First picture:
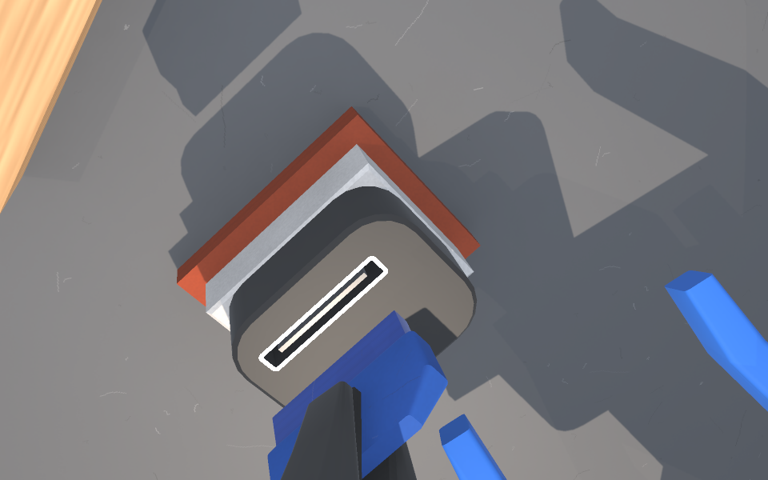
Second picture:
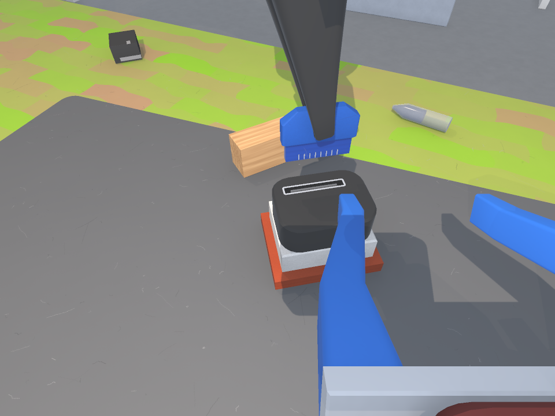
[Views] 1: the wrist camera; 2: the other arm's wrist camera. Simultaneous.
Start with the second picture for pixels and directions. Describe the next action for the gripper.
It's lined up and straight, so guide it straight in.
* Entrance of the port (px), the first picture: [322, 314]
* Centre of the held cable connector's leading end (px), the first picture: [338, 369]
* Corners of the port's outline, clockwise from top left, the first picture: [262, 357], [371, 259], [384, 271], [276, 367]
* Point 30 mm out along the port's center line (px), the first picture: [344, 388]
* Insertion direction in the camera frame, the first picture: [-0.21, -0.41, 0.89]
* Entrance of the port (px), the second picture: [314, 186]
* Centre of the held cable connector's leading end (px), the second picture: [316, 155]
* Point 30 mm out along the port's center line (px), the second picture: [317, 145]
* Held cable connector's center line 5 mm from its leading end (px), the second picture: [317, 147]
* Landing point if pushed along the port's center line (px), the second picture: [313, 186]
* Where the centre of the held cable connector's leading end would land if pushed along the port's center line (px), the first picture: [322, 314]
